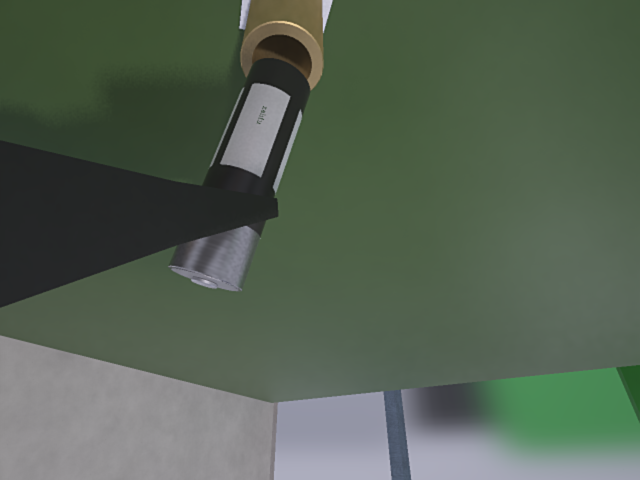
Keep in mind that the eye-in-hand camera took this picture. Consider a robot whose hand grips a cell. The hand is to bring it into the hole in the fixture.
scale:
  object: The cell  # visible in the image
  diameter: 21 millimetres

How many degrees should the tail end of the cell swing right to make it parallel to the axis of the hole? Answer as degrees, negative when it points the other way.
13
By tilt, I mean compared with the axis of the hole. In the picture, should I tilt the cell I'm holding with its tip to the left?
Yes
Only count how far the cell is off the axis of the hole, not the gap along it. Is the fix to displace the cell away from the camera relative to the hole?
Yes
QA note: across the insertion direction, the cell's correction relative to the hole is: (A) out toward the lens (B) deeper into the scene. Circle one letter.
B
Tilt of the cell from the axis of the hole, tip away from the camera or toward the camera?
Toward
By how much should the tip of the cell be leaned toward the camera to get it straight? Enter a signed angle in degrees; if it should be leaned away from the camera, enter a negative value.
-17°
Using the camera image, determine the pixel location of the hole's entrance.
(282, 64)
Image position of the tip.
(280, 82)
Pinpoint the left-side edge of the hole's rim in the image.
(252, 59)
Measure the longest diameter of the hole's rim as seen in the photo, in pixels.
61 px
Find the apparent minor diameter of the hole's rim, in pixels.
55 px
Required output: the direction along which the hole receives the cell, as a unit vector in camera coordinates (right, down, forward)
[0.00, -0.84, 0.54]
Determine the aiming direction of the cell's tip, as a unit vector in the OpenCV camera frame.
[0.27, -0.92, 0.29]
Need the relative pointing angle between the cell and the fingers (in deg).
60 degrees
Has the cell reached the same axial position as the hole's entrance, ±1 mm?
No
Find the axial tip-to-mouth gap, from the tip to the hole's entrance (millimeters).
15.0 mm
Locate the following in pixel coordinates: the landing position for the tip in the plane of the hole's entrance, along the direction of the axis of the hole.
(282, 56)
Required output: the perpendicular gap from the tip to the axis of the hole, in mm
3.0 mm
